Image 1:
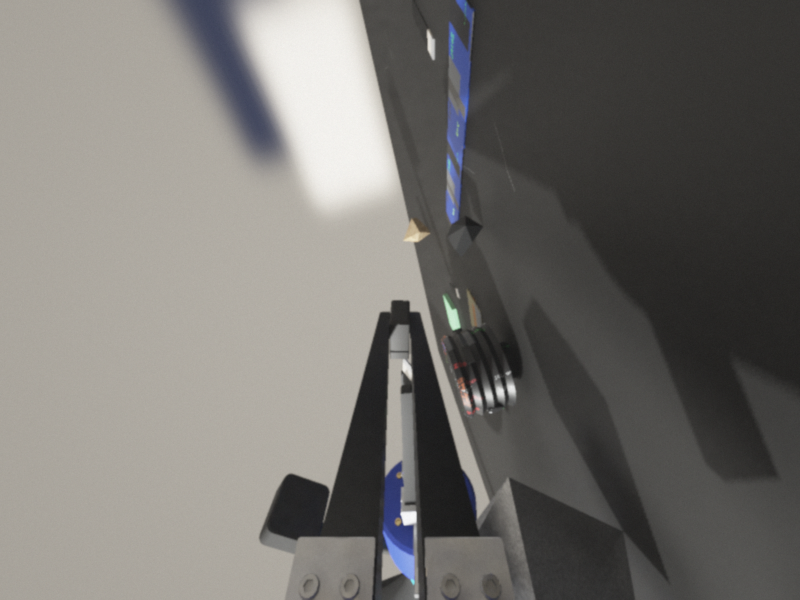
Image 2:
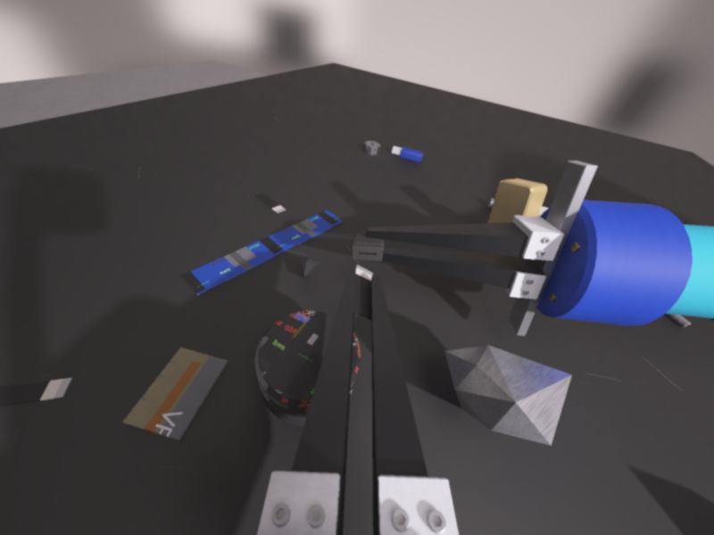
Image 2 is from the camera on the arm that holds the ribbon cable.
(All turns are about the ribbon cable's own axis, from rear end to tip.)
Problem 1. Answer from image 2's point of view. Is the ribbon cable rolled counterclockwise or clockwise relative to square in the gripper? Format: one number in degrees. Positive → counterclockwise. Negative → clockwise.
-29
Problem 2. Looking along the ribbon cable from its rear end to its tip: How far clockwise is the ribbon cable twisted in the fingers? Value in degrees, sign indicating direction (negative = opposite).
29
